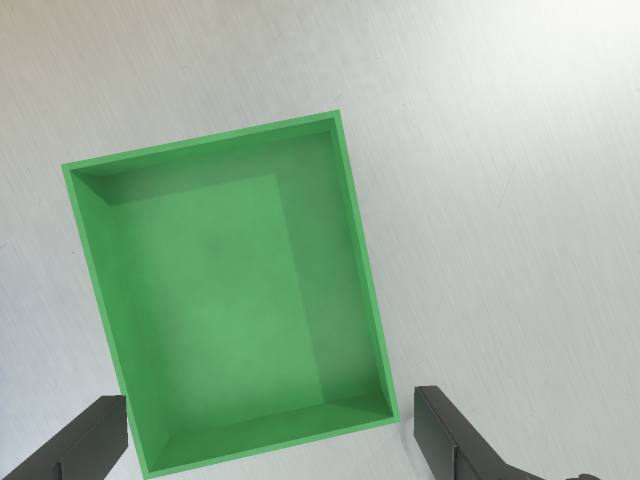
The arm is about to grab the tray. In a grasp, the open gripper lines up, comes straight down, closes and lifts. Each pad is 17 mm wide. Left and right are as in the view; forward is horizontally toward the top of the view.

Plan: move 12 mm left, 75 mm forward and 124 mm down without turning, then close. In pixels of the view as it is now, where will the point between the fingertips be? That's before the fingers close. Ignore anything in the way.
[267, 199]

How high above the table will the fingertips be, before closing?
18 mm

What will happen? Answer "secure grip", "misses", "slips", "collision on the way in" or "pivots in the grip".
collision on the way in

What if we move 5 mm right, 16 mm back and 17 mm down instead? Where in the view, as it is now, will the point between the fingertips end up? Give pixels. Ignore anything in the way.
[289, 429]

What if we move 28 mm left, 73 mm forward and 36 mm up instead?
[128, 186]

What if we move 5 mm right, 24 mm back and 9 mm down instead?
[290, 467]

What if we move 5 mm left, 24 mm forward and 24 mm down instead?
[265, 322]
